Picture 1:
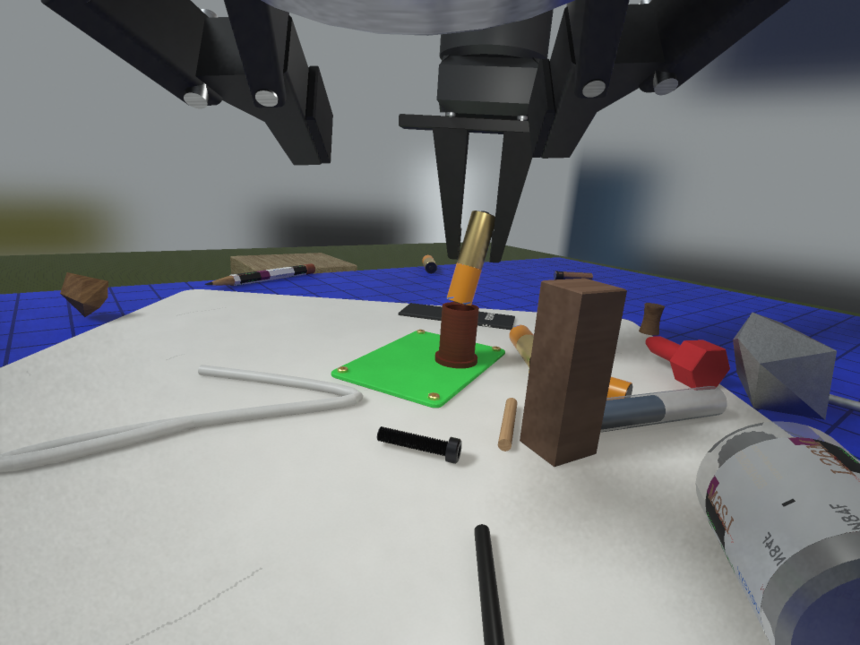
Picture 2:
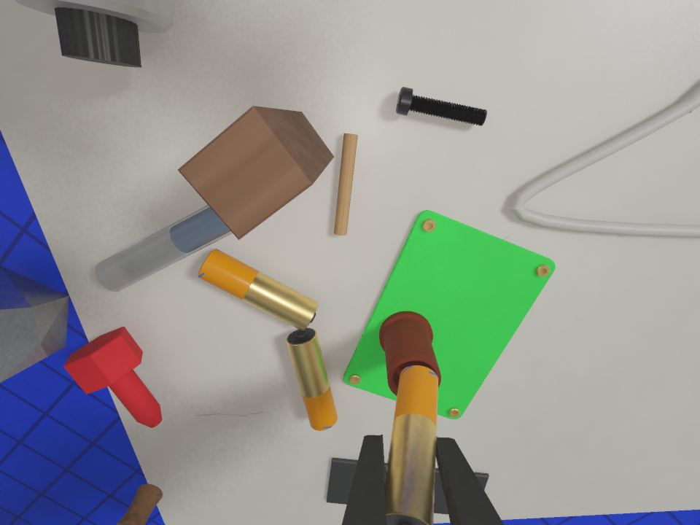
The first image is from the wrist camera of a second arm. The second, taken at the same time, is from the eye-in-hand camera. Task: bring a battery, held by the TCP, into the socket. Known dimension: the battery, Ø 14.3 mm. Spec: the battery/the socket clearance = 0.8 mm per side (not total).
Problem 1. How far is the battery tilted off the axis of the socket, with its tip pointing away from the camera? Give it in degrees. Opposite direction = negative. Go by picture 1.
-12

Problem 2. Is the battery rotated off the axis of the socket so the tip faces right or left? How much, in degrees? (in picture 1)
Left, 11°

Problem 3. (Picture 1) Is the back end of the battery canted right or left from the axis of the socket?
Right

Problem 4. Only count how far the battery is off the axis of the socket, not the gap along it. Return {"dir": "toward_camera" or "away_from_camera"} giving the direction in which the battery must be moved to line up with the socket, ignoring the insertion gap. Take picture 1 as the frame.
{"dir": "away_from_camera"}

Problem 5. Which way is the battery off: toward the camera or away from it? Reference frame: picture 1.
Toward the camera, 3.1 mm.
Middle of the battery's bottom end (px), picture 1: (458, 302)
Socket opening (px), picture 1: (460, 306)
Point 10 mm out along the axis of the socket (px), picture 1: (462, 289)
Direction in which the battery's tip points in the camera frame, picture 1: [-0.28, 0.96, 0.09]
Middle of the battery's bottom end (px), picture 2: (419, 377)
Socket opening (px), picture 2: (414, 379)
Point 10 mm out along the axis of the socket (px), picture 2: (417, 397)
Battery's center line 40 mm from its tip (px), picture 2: (409, 488)
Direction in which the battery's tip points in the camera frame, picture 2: [0.20, -0.54, 0.82]
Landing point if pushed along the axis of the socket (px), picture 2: (417, 372)
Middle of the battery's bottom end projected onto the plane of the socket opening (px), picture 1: (458, 307)
